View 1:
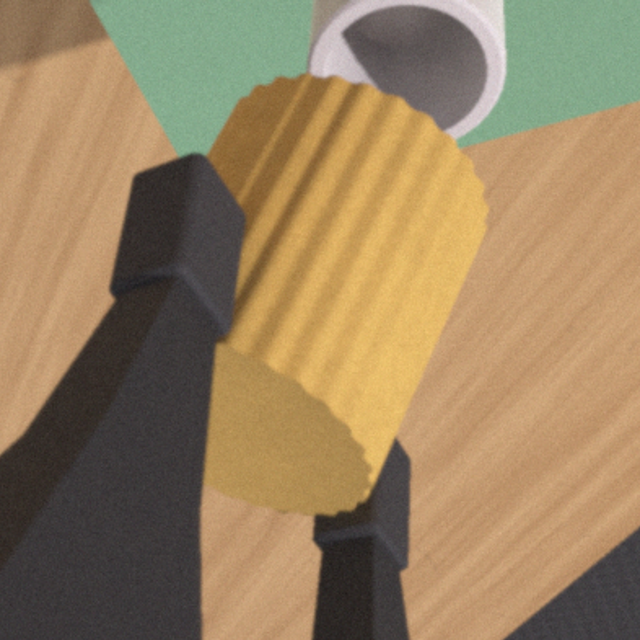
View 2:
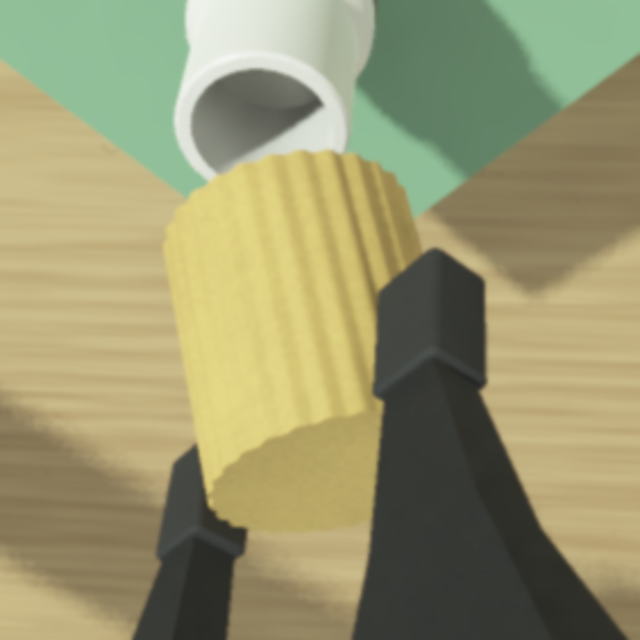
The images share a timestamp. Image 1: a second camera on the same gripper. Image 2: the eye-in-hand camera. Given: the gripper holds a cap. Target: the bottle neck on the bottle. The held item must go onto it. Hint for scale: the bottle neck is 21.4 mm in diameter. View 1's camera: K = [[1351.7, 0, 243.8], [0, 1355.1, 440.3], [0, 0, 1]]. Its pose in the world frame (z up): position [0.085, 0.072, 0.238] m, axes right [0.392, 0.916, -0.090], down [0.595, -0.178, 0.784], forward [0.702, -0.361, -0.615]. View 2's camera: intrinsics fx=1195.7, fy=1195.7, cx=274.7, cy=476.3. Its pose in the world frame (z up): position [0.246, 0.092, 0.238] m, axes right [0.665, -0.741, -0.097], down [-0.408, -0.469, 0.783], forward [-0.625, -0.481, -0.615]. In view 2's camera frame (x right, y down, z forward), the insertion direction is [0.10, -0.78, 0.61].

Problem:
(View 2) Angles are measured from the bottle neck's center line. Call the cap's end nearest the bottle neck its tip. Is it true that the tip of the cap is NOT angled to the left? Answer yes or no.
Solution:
no
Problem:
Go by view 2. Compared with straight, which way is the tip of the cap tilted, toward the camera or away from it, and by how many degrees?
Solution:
Toward the camera, 12°
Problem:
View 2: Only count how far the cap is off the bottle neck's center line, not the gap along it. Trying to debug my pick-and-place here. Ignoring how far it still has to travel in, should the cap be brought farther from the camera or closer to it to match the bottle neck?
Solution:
Closer
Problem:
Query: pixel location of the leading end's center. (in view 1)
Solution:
(353, 182)
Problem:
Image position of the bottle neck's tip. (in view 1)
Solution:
(405, 75)
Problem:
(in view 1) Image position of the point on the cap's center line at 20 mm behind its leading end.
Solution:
(277, 331)
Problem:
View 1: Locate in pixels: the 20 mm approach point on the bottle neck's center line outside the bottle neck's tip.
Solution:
(401, 201)
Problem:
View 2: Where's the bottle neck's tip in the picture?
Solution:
(261, 132)
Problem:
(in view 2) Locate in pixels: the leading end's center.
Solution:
(286, 233)
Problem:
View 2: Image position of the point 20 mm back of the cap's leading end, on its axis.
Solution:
(321, 381)
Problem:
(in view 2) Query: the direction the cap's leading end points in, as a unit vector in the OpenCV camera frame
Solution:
[-0.18, -0.89, 0.41]
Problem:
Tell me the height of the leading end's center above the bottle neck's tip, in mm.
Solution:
14.5
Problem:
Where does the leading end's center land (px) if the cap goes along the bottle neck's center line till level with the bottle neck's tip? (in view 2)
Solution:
(297, 156)
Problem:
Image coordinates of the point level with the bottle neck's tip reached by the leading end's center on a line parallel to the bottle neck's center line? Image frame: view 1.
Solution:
(359, 93)
